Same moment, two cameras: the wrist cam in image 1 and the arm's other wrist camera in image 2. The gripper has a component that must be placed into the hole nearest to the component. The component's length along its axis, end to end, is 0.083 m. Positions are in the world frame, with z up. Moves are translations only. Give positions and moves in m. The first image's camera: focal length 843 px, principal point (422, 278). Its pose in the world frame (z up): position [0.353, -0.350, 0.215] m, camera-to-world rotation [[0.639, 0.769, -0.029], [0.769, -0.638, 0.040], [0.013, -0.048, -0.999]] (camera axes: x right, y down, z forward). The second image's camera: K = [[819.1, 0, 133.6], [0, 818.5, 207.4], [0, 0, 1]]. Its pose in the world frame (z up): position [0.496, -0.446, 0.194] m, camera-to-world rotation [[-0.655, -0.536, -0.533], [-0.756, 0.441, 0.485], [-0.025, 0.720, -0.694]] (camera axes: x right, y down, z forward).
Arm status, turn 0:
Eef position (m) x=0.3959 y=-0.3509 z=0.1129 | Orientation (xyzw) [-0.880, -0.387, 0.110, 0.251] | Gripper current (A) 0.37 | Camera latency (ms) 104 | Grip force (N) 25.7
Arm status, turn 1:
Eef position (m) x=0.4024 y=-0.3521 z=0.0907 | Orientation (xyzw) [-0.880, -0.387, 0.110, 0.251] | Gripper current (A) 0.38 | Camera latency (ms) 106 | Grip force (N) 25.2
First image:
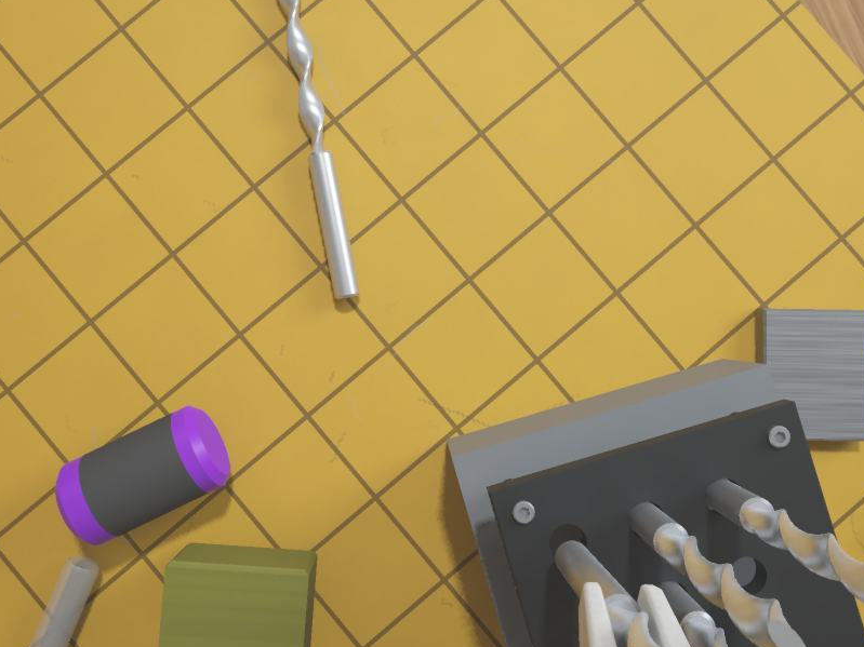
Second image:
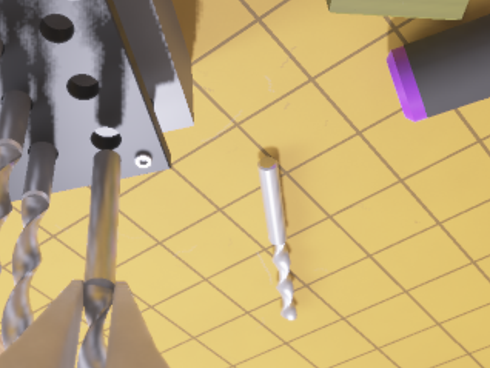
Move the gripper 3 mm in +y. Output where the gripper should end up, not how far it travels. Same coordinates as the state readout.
x=0.4024 y=-0.3491 z=0.0907
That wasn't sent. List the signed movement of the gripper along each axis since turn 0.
x=0.0065 y=-0.0012 z=-0.0222
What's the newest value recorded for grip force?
25.2 N
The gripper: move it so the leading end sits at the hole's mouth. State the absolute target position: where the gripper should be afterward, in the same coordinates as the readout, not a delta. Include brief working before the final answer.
Now at x=0.4024 y=-0.3521 z=0.0907
Move by x=-0.0001 y=0.0011 z=-0.0072
x: 0.4024 - 0.0001 = 0.4023
y: -0.3521 + 0.0011 = -0.3510
z: 0.0907 - 0.0072 = 0.0835
Answer: x=0.4023 y=-0.3510 z=0.0835
